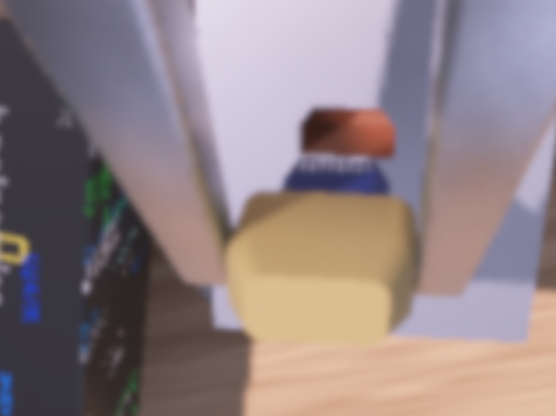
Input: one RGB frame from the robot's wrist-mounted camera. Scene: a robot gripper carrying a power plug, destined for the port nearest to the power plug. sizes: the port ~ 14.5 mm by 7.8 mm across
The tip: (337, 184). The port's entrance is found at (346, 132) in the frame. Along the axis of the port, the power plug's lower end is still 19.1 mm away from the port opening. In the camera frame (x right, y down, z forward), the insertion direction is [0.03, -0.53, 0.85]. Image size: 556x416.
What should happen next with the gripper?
It's lined up and straight, so guide it straight in.
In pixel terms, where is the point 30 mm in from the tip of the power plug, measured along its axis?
(317, 300)
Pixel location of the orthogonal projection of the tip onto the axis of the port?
(337, 185)
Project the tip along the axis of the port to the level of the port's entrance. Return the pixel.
(346, 131)
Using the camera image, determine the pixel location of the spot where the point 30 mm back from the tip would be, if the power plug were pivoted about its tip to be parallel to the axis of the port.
(316, 301)
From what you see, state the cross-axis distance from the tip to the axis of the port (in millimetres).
0 mm
